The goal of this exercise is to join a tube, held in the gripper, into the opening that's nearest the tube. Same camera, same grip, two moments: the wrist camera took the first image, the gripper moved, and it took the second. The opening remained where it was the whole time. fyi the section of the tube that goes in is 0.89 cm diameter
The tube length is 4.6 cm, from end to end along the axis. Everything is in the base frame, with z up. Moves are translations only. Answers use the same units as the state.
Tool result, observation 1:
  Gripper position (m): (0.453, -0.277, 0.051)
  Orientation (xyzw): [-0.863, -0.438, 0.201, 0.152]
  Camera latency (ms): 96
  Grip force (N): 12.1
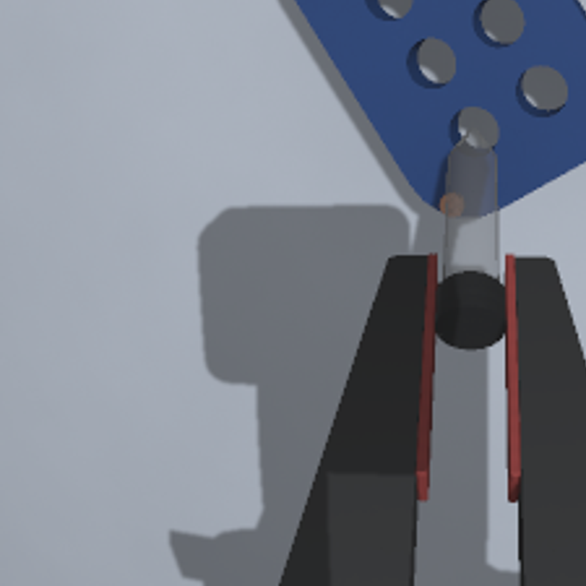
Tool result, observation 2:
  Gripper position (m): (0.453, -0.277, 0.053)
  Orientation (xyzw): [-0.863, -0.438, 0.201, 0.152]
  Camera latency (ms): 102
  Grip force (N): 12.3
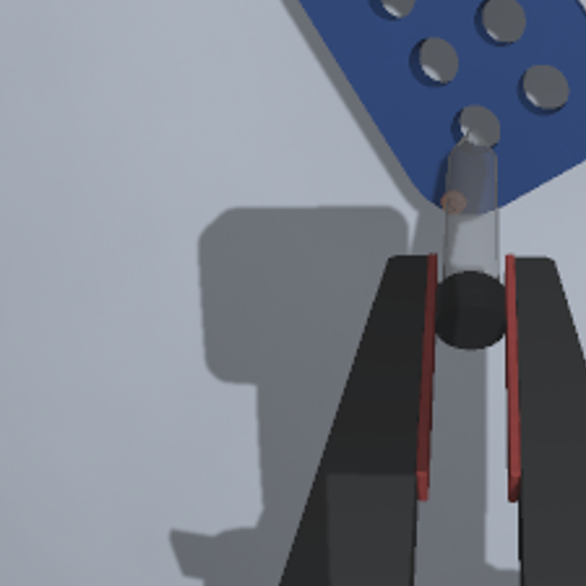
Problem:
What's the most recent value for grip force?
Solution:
12.3 N
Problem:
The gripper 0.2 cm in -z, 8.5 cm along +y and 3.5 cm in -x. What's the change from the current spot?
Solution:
(-0.035, 0.085, -0.002)
